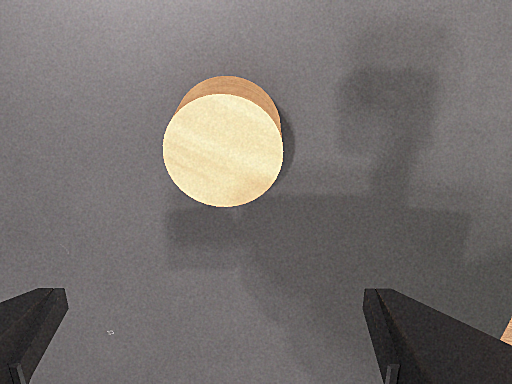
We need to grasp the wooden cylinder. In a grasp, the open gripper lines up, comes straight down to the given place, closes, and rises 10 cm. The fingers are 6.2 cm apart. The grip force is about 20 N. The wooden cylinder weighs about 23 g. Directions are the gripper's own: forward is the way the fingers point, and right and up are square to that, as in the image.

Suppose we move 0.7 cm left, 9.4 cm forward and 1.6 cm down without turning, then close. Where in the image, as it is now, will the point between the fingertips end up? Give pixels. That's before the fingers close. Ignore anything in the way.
(219, 181)

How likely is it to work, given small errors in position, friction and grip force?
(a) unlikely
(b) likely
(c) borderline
c

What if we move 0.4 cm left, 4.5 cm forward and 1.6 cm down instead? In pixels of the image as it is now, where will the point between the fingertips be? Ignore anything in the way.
(216, 246)
